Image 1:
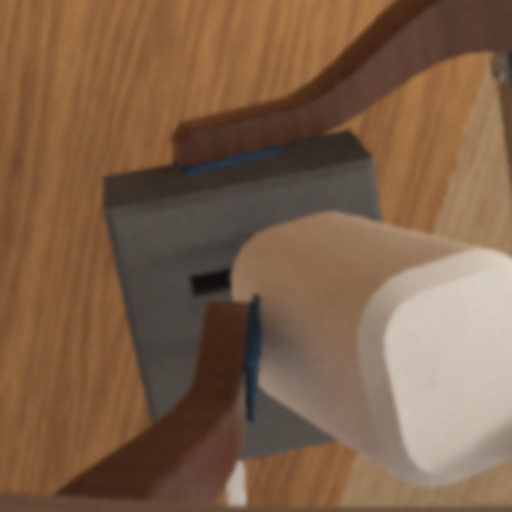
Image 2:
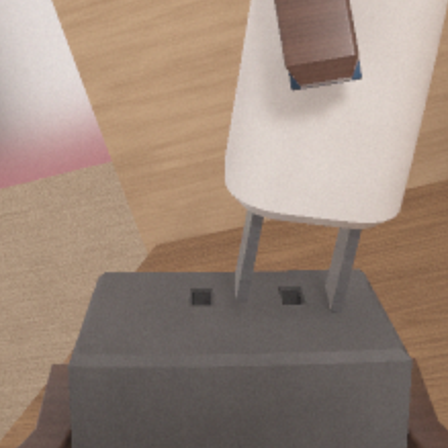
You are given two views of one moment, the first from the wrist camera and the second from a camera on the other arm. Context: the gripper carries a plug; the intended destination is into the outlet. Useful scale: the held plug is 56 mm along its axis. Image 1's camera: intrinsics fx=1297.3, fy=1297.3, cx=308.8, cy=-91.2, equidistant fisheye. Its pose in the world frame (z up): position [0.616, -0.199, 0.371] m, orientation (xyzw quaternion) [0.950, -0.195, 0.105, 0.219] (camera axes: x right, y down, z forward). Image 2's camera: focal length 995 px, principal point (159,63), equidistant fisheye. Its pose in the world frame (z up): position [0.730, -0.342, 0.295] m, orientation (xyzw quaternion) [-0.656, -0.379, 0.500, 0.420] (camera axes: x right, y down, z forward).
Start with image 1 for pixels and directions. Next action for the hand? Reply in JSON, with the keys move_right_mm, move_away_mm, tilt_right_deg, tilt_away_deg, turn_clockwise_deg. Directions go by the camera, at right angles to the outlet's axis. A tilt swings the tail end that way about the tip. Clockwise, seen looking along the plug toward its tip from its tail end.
{"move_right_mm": -6.4, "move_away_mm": 4.5, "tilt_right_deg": -15, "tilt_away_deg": 8, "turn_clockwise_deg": 1}
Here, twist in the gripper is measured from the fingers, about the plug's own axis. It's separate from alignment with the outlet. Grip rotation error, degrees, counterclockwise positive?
+13°
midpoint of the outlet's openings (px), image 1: (228,323)
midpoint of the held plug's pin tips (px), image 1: (266,285)
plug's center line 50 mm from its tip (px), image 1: (439,362)
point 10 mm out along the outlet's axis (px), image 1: (236,353)
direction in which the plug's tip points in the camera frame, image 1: [-0.37, 0.11, 0.92]
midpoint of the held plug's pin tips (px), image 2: (286,296)
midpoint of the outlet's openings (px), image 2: (246,296)
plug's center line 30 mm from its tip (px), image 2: (330,89)
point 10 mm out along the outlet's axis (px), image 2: (246,227)
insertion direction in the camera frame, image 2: [0.02, 1.00, 0.08]
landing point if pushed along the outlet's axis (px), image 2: (286,308)
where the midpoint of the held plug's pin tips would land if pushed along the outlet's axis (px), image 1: (264,280)
